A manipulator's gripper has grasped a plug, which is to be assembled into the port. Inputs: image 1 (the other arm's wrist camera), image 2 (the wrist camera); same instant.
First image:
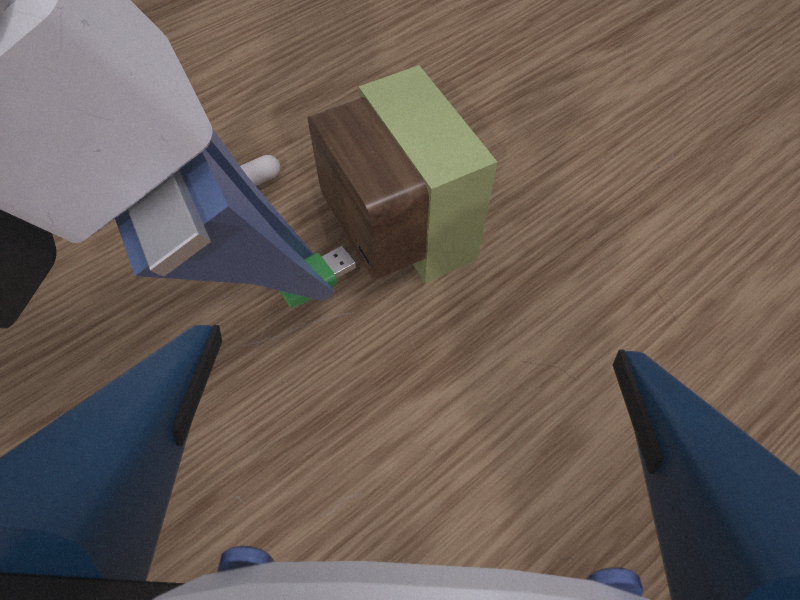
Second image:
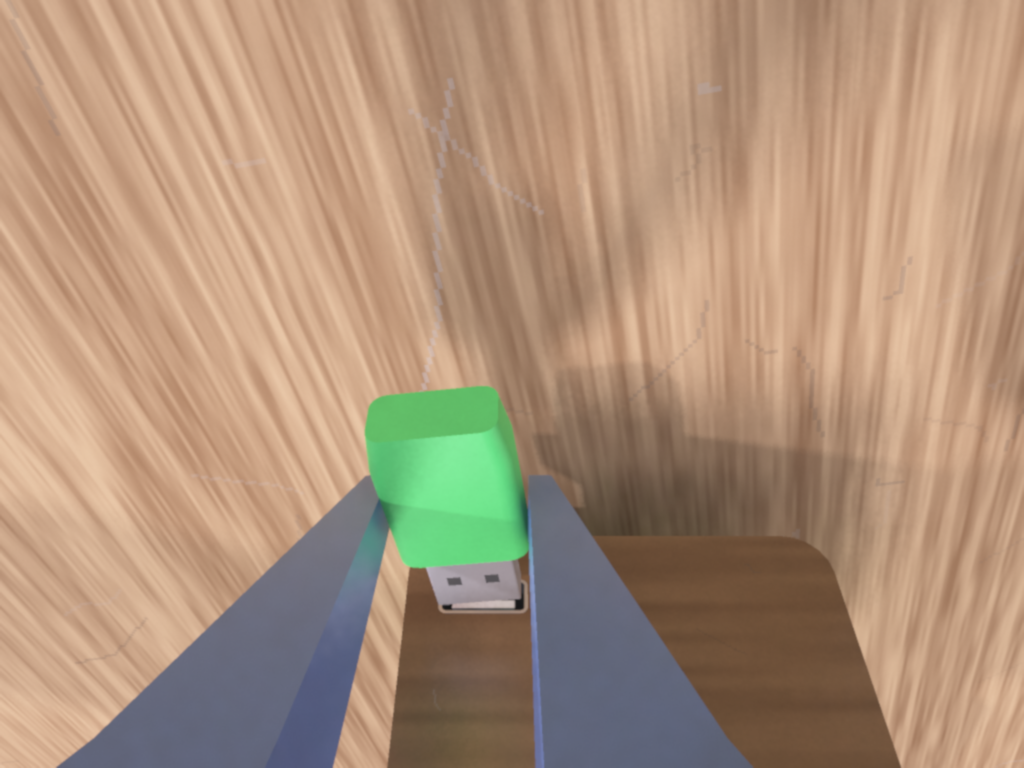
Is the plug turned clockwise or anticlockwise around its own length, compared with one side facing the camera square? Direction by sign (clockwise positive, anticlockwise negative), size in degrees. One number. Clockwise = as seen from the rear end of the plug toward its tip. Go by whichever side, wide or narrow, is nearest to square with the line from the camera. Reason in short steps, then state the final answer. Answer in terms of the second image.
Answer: Across its tip, its midline runs from (439, 592) to (521, 586)
Square to the camera, that would run from (440, 601) to (519, 577)
So it's rolled about 14° clockwise
So: 14

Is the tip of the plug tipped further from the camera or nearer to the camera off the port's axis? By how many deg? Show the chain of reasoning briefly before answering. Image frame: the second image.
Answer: Tip at (480, 589)
30 mm back along its center line: (441, 449)
If it were straight, that would be at (474, 442)
The difference has a component of 4.2 px nearer to the camera
At about 5.8 px/mm, that's 4.2 / 5.8 = 0.7 mm
Its rear end leans asin(0.7 / 30) = 1° that way, so its tip points further from the camera
So: Further, 1°

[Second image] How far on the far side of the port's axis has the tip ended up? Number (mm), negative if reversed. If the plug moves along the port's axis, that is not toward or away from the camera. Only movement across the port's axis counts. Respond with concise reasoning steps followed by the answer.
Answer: The second image: tip at (480, 589), port at (483, 596)
The first image: tip at (349, 256), port at (364, 255)
Let g be the gap along the axis, d the offset away from the second image's camera, and s the offset to the right in the second image
s ≈ -0.5 mm
In the second image it looks 1.0 mm out along the axis: 0.58 g + 0.82 d = 1.0
In the first image it looks 6.8 mm out along the axis: 0.98 g + 0.16 d + 0.12 s = 6.8
Solving: g = 7.7 mm, d = -4.2 mm
So: -4.2

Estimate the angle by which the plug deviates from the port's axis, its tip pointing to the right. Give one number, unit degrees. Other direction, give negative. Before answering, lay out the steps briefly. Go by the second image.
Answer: Tip at (480, 589)
30 mm back along its center line: (441, 449)
If it were straight, that would be at (474, 442)
The difference has a component of 32.6 px to the left
At about 8.21 px/mm, that's 32.6 / 8.21 = 4.0 mm
Its rear end leans asin(4.0 / 30) = 8° that way, so its tip points to the right
So: 8
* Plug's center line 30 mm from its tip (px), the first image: (293, 286)
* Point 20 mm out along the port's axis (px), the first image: (326, 271)
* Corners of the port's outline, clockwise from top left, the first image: (358, 242), (369, 261), (370, 267), (358, 248)
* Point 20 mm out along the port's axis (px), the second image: (480, 510)
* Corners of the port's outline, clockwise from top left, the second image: (443, 582), (524, 582), (524, 610), (441, 610)
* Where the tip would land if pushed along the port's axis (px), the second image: (481, 620)
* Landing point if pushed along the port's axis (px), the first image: (363, 250)

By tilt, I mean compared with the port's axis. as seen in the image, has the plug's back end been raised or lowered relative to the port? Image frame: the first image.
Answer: it's been lowered.

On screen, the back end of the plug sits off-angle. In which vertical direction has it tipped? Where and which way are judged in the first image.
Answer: Down

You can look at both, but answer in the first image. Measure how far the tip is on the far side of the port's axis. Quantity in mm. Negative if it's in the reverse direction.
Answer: -3.7

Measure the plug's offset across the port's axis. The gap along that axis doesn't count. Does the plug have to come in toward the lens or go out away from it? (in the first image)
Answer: out
